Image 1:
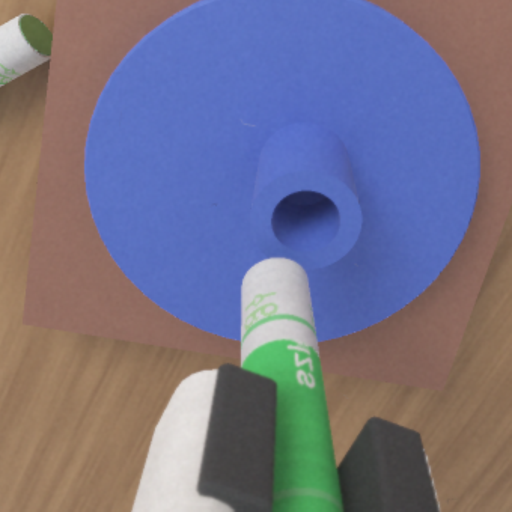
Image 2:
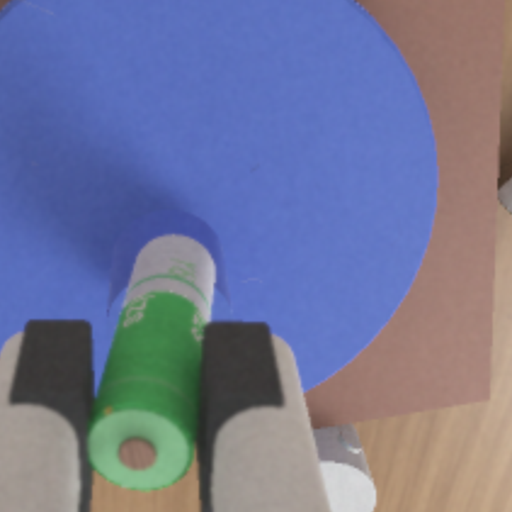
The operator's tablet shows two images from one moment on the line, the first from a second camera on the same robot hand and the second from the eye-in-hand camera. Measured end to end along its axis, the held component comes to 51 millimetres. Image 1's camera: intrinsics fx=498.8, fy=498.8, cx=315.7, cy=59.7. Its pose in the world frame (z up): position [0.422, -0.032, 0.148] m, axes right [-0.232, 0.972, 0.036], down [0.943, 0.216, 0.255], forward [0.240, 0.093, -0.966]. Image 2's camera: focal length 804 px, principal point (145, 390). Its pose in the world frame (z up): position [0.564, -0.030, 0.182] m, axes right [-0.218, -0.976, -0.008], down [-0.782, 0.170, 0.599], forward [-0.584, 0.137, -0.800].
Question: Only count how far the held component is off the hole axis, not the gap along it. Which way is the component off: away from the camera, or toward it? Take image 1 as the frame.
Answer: away

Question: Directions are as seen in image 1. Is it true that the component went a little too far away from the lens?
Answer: Yes

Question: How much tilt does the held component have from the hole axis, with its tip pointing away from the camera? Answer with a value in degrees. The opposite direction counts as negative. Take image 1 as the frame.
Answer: -4

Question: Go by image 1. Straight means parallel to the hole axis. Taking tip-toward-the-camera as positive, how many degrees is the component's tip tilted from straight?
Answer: 4 degrees
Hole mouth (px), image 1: (305, 221)
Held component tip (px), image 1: (275, 283)
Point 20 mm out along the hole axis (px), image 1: (307, 284)
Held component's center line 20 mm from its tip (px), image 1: (280, 366)
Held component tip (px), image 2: (174, 271)
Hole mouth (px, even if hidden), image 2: (170, 329)
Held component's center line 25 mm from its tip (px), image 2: (159, 346)
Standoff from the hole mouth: 0.0036 m
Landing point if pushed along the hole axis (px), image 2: (174, 261)
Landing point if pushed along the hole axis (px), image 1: (275, 272)

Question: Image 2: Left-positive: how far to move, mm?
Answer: 1.3 mm

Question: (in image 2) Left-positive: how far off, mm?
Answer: -1.3 mm

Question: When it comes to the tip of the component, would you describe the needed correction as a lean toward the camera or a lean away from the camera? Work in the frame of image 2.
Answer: Toward

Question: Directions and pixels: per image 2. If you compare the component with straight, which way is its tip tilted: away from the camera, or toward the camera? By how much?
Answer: Away from the camera, 2 degrees
